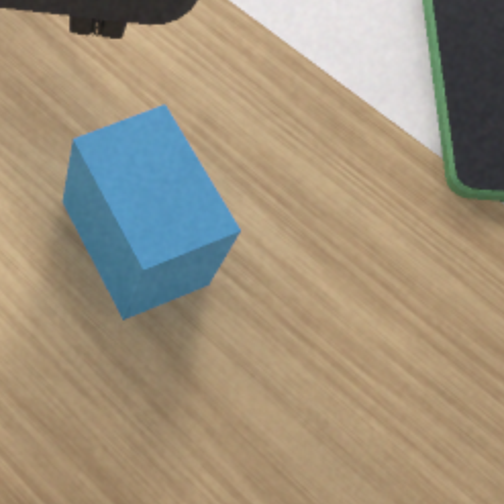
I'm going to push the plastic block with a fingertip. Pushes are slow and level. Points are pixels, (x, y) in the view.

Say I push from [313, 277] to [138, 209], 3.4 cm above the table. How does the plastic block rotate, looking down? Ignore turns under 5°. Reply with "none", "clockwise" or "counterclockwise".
clockwise
